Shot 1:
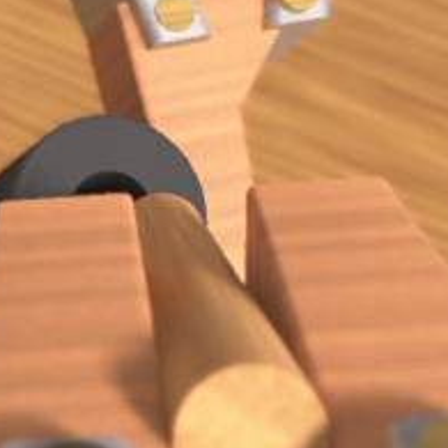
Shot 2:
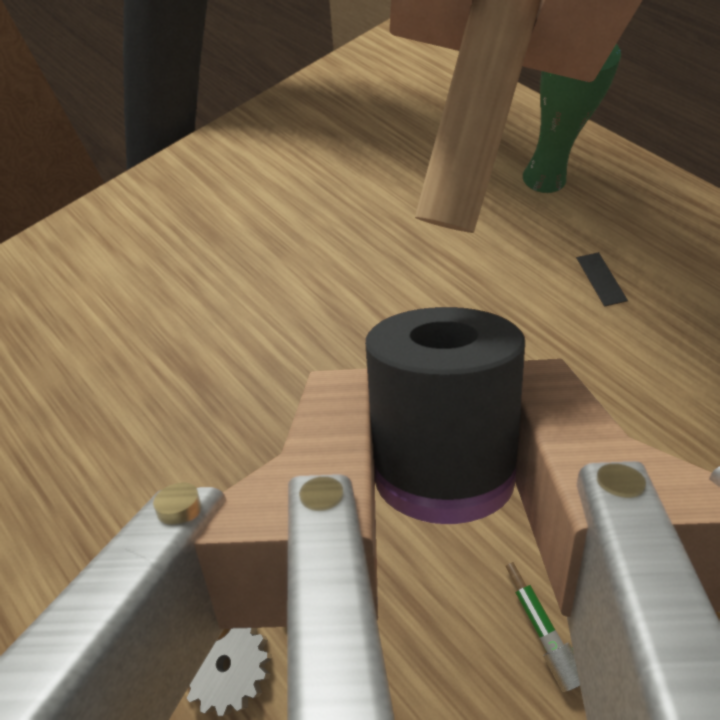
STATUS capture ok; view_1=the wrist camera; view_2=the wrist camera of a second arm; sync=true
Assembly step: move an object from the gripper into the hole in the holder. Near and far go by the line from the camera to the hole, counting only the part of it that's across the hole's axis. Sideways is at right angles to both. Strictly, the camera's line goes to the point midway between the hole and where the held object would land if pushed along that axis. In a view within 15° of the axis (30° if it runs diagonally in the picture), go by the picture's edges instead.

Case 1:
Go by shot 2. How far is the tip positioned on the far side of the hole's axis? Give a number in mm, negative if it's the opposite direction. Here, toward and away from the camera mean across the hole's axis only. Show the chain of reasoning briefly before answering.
Shot 2: tip at (444, 225), hole at (443, 334)
Shot 1: tip at (161, 235), hole at (111, 214)
Let g be the gap along the axis, d the offset away from shot 2's camera, and s the offset to the right in shot 2
s ≈ 0.1 mm
In shot 2 it looks 13.5 mm out along the axis: 0.91 g + 0.41 d = 13.5
In shot 1 it looks 3.4 mm across the axis (down is positive): 0.94 d - 0.33 s = 3.4
Solving: g = 13.2 mm, d = 3.7 mm
=> 3.7
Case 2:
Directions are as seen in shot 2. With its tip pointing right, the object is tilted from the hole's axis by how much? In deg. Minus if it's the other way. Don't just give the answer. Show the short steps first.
Tip at (444, 225)
20 mm back along its center line: (491, 54)
If it were straight, that would be at (444, 38)
The difference has a component of 49.6 px right
At about 9.11 px/mm, that's 49.6 / 9.11 = 5.4 mm
Its back end leans asin(5.4 / 20) = 16° that way, so its tip points left
=> -16
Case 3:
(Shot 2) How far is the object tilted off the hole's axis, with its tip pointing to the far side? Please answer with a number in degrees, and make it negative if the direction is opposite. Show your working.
If it were straight, the object would be seen about 77° from end-on
It's seen about 95° from end-on
Its back end leans 95 - 77 = 18° to the far side, so its tip points to the near side
=> -18
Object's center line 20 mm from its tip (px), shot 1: (185, 291)
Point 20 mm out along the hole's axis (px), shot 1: (184, 181)
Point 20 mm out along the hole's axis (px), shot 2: (443, 171)
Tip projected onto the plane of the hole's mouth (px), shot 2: (444, 323)
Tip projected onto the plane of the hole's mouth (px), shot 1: (115, 252)
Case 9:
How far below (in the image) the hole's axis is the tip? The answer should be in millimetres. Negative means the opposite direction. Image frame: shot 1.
3.5
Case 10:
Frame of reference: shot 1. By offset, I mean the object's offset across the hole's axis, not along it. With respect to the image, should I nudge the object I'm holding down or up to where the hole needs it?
up
